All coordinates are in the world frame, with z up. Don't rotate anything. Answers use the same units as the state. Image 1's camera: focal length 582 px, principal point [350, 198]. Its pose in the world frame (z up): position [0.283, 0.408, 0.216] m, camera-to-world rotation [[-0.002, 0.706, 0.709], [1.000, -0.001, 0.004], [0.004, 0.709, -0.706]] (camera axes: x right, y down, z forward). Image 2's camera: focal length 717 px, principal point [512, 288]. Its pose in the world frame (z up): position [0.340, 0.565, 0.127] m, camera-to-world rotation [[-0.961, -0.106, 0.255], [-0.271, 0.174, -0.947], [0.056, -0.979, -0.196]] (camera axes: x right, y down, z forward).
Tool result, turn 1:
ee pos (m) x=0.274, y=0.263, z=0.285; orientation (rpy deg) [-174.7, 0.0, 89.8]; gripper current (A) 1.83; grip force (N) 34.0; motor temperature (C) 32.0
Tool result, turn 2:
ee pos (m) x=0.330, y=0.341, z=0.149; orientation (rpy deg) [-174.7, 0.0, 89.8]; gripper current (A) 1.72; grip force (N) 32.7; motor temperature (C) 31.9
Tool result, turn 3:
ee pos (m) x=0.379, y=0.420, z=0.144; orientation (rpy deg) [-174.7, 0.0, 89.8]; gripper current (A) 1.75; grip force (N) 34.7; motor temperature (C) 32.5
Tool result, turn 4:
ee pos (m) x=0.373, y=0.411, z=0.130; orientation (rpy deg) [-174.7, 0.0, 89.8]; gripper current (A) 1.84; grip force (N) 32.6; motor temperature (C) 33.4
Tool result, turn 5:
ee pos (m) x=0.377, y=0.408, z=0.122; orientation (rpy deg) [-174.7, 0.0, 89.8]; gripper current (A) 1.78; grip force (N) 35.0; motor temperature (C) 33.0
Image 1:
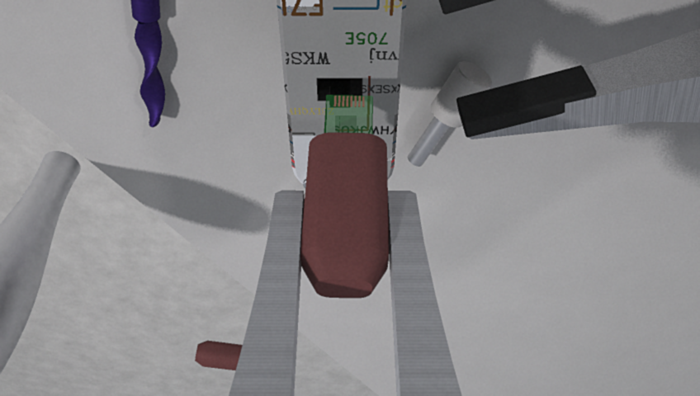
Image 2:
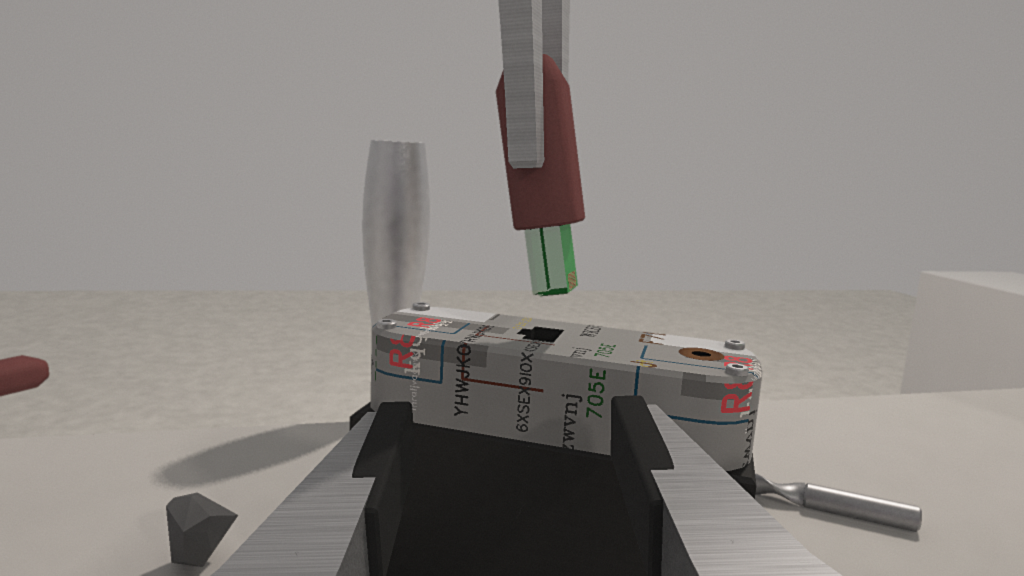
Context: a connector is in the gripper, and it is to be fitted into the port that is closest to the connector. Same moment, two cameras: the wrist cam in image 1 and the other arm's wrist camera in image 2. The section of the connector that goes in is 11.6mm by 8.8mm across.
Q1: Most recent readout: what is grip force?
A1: 35.0 N
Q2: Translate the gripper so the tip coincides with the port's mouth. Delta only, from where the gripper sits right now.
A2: x=0.003, y=-0.003, z=-0.011
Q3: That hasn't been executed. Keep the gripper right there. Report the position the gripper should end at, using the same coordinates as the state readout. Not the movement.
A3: x=0.377, y=0.408, z=0.122
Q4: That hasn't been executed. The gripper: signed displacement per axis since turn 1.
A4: x=0.103, y=0.145, z=-0.163
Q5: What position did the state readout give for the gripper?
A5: x=0.377, y=0.408, z=0.122
